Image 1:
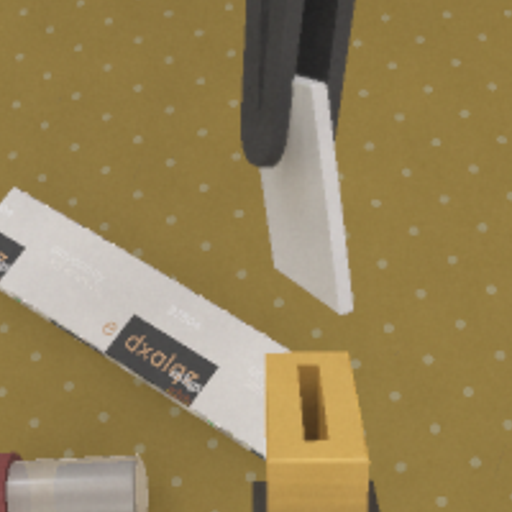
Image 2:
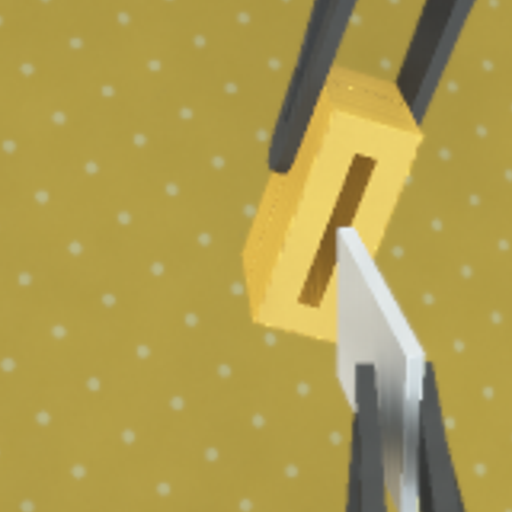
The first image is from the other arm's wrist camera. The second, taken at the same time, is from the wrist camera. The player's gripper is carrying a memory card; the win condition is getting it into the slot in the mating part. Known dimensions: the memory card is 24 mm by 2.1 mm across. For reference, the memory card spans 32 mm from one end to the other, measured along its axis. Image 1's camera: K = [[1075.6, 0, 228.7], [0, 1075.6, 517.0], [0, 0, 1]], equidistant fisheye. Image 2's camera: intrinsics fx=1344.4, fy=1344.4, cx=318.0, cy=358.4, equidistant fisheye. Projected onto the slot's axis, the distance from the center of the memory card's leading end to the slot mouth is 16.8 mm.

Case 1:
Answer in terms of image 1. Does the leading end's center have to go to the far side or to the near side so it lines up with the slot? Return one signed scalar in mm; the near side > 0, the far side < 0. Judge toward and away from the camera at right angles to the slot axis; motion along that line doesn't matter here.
+2.9
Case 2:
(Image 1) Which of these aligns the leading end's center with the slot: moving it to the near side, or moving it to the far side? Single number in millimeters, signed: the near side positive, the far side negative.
+2.9
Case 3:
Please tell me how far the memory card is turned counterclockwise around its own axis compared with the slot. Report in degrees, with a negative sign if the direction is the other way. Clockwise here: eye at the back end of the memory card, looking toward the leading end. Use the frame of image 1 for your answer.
+21
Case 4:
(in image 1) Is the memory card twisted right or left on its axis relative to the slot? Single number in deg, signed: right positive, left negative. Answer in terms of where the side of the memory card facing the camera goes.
+21
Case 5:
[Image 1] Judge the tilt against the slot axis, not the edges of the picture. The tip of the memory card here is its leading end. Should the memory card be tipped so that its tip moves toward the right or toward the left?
Its tip should move toward the left.
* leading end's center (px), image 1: (311, 288)
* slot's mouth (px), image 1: (312, 400)
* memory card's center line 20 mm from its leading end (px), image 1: (294, 157)
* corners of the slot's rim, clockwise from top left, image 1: (297, 364), (318, 364), (329, 440), (304, 441)
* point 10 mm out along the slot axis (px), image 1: (312, 339)
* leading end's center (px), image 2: (345, 303)
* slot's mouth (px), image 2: (336, 232)
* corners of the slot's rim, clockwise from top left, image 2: (355, 153), (377, 159), (318, 308), (296, 302)
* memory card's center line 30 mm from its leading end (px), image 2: (407, 430)
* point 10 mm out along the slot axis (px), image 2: (345, 263)
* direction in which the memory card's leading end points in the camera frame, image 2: [-0.23, -0.54, 0.81]
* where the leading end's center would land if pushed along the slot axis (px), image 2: (329, 249)
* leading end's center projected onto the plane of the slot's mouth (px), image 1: (310, 391)
